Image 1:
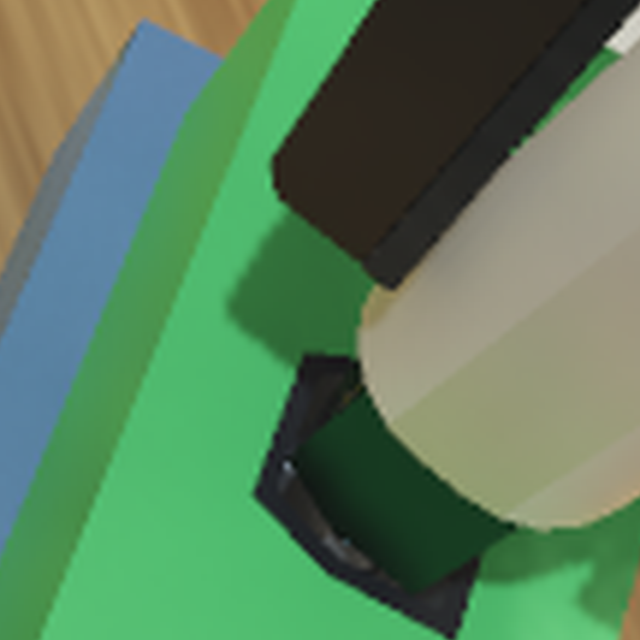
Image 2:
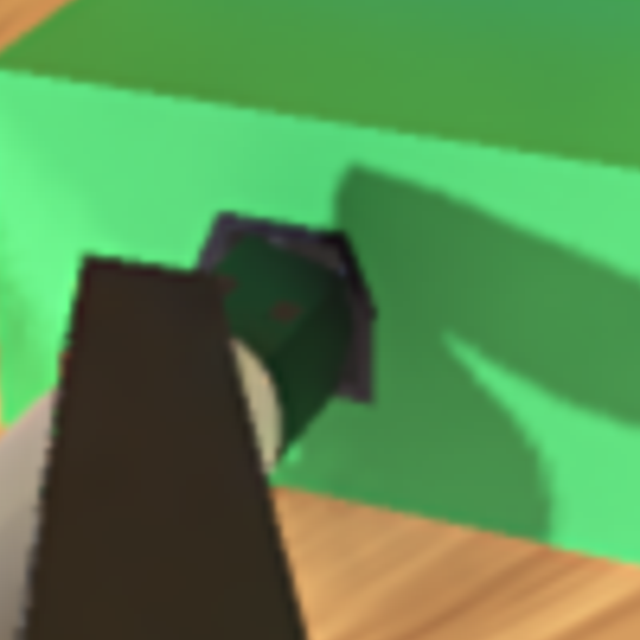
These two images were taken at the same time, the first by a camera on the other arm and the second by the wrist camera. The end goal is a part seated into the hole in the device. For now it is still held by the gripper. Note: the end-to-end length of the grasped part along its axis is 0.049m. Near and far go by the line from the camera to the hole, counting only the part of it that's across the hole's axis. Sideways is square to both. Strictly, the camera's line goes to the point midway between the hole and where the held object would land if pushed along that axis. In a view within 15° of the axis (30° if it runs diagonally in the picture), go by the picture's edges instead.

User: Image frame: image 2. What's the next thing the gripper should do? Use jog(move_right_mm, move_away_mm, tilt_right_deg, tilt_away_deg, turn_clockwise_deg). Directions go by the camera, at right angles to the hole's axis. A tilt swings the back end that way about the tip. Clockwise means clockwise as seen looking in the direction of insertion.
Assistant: jog(-0.2, 0.2, 0, -1, -14)
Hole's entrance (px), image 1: (383,477)
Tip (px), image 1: (386,470)
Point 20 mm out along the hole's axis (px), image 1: (573,317)
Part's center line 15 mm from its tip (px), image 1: (528,363)
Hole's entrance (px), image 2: (282,305)
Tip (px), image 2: (284,308)
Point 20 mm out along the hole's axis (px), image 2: (115,485)
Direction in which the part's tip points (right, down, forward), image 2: [0.45, -0.46, 0.76]
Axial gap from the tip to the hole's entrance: 0.3 mm
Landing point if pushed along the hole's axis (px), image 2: (286,306)
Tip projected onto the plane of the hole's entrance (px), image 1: (384,471)
